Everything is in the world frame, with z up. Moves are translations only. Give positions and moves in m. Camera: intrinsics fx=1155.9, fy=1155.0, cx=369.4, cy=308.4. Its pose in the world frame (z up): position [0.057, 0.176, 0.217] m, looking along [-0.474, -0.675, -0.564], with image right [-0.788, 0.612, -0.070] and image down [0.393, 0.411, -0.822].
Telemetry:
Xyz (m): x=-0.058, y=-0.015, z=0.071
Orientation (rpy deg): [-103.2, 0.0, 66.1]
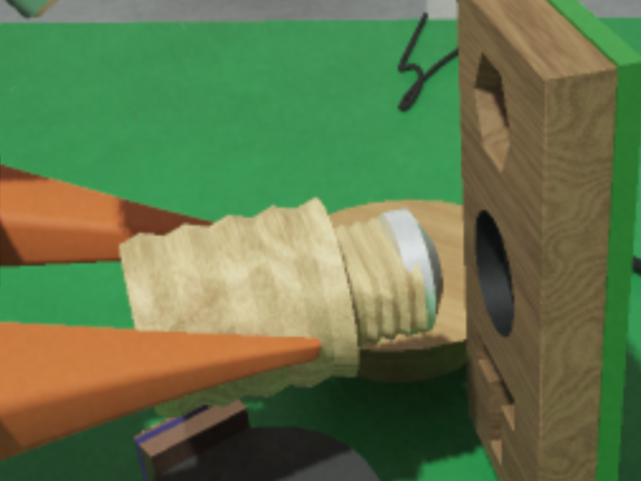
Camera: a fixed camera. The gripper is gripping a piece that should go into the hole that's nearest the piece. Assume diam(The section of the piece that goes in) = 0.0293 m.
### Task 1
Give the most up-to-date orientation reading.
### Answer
[-103.2, 0.0, 66.1]
